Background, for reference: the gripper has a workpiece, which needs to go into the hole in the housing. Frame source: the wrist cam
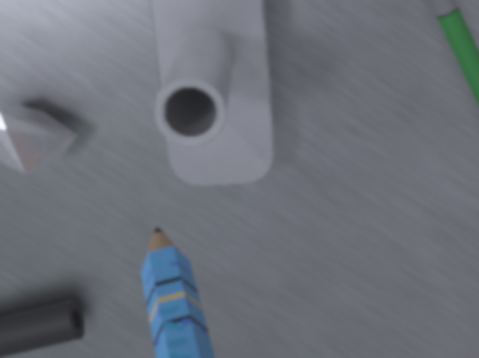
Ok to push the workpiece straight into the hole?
No. Tilt the workpiece's tail end 16.0° to the left and 5.2° nearer to the camera, pivoting on its leading end. Move the workpiece 3.2 mm nearer to the camera. Then slide it straight in.
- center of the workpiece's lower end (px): [157, 229]
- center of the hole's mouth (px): [190, 113]
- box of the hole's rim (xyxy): [164, 88, 216, 137]
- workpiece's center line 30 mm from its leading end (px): [180, 335]
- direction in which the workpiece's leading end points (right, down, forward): [-0.16, -0.46, 0.87]
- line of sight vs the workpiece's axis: 36.7°
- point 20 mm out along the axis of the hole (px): [182, 142]
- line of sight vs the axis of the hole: 20.7°
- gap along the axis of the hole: 57.5 mm
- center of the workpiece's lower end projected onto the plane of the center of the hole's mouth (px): [185, 124]
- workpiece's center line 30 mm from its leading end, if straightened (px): [134, 314]
